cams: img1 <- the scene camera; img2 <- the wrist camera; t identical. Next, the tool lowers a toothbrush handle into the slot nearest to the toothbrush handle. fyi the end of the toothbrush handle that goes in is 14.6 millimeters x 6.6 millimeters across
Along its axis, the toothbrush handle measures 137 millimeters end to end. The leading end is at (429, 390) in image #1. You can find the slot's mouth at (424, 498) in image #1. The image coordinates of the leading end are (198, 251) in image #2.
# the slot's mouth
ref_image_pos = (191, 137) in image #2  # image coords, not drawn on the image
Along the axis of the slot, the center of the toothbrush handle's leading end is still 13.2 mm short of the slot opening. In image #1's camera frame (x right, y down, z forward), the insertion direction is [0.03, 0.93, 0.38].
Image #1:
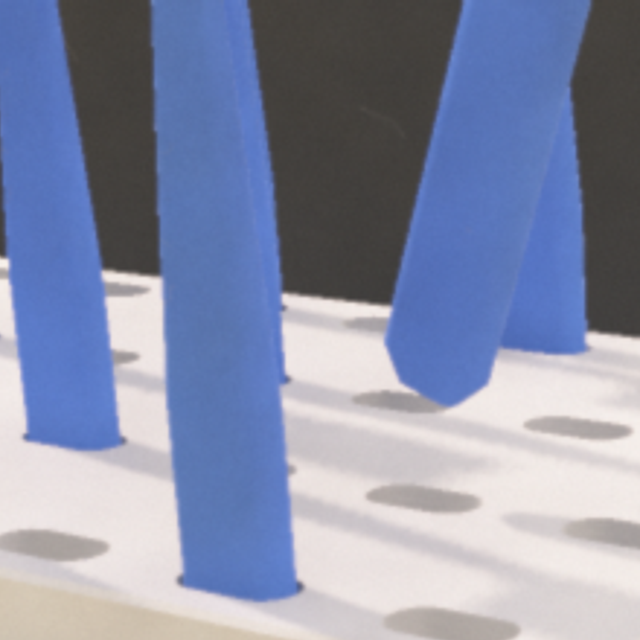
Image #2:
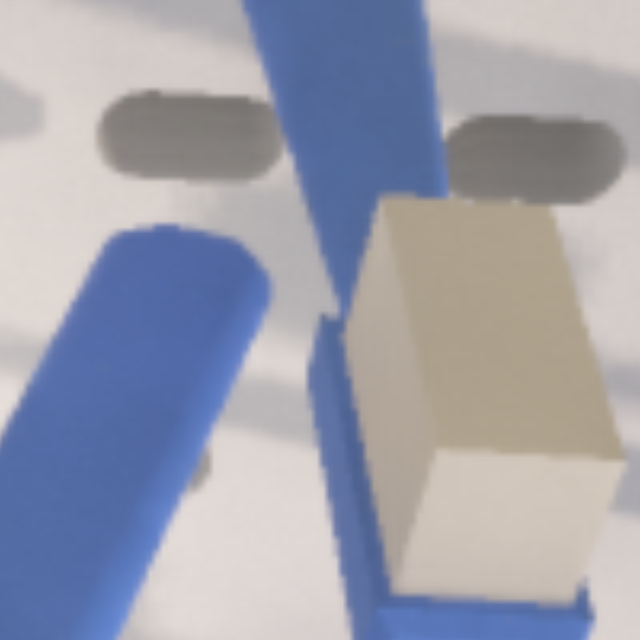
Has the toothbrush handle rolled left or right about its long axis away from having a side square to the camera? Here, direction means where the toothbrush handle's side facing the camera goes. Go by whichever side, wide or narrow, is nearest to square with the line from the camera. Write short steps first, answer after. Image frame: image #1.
Across its leading end, its midline runs from (400, 374) to (458, 405)
Square to the camera, that would run from (394, 381) to (464, 399)
So it's rolled about 29° left
=> left
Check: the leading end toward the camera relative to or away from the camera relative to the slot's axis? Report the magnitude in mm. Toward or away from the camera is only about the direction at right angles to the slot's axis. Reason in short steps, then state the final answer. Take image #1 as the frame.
Image #1: leading end at (429, 390), slot at (424, 498)
Image #2: leading end at (198, 251), slot at (191, 137)
Let g be the gap along the axis, d the offset away from image #1's camera, and s the offset to the right in image #1
s ≈ 1.4 mm
In image #1 it looks 13.1 mm out along the axis: 0.95 g + 0.3 d = 13.1
In image #2 it looks 8.9 mm out along the axis: 0.54 g + 0.79 d + 0.29 s = 8.9
Solving: g = 13.3 mm, d = 1.7 mm
=> away, 1.7 mm
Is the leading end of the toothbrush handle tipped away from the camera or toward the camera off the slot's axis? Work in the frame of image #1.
away
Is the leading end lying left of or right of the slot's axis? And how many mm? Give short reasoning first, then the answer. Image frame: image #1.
Leading end at (429, 390), slot at (424, 498)
Gap along the axis ≈ 13.2 mm
Pushed straight in, it lands at (435, 493)
Its miss has a component of 11.7 px right
Scale that way ≈ 8.13 px/mm
Offset = 11.7 / 8.13 = 1.4 mm
=> right, 1.4 mm
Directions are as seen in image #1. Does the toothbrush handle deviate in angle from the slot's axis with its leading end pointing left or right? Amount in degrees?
left, 16°
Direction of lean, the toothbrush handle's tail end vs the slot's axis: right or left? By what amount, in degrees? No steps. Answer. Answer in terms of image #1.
right, 16°
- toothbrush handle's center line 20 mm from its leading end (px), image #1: (466, 241)
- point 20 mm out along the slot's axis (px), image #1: (414, 339)
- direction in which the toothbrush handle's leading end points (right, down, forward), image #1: [-0.26, 0.81, 0.53]
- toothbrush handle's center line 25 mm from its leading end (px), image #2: (112, 422)
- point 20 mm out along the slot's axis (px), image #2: (210, 276)
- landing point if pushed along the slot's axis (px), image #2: (185, 161)
